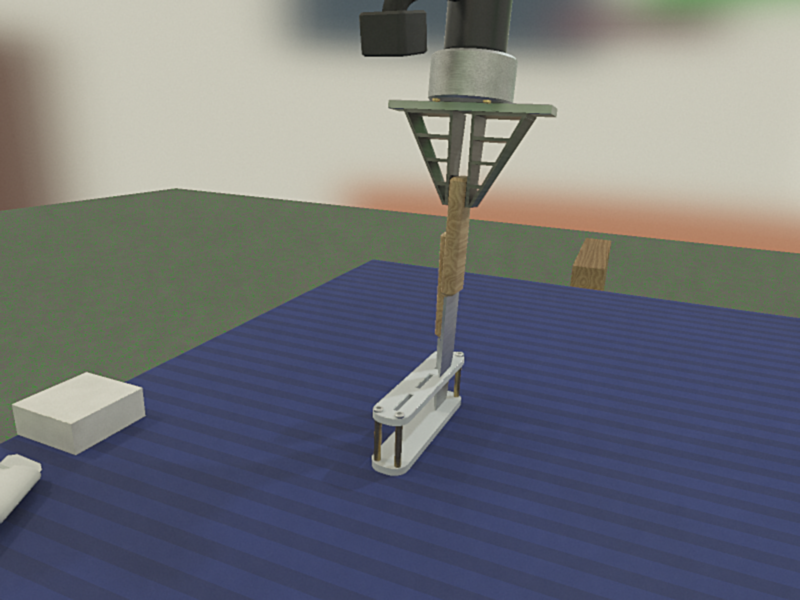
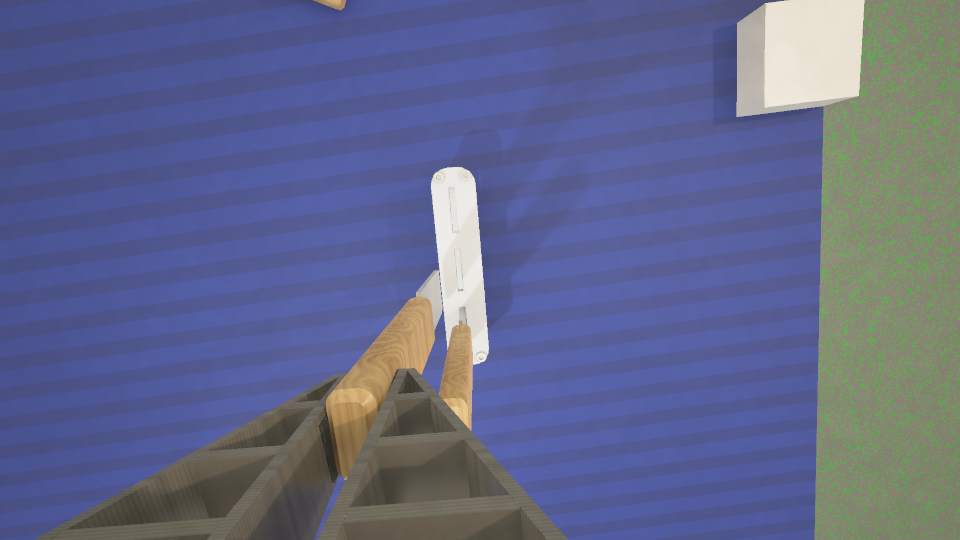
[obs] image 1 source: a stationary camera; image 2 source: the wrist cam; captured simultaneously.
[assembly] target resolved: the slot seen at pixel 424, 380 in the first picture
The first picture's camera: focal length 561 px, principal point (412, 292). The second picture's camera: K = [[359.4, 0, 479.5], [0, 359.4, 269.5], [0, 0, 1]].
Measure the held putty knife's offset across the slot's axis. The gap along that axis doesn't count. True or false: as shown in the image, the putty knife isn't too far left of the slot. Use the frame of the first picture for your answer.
True

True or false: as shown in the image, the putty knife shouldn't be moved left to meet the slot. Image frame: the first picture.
False

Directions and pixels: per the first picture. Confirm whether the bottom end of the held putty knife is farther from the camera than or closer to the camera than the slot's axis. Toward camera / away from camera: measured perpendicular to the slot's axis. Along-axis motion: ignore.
Farther

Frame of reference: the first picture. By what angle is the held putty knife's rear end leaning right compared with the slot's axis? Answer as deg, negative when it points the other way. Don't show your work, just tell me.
1.2

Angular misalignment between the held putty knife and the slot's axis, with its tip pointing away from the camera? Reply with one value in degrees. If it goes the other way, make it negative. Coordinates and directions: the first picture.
0.9
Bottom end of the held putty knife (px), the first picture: (444, 371)
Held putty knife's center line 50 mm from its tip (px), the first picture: (450, 309)
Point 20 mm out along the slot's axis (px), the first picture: (426, 356)
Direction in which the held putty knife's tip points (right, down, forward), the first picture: [-0.06, 0.95, 0.31]
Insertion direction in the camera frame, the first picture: [-0.04, 0.95, 0.30]
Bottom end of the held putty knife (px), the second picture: (439, 288)
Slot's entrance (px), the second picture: (458, 270)
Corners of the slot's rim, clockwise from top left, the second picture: (454, 249), (459, 248), (463, 290), (458, 291)
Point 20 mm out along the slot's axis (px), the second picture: (456, 276)
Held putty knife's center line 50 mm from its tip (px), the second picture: (426, 312)
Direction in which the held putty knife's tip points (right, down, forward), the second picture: [0.02, -0.17, 0.99]
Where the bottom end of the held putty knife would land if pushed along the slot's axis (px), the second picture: (440, 286)
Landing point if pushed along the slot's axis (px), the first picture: (444, 379)
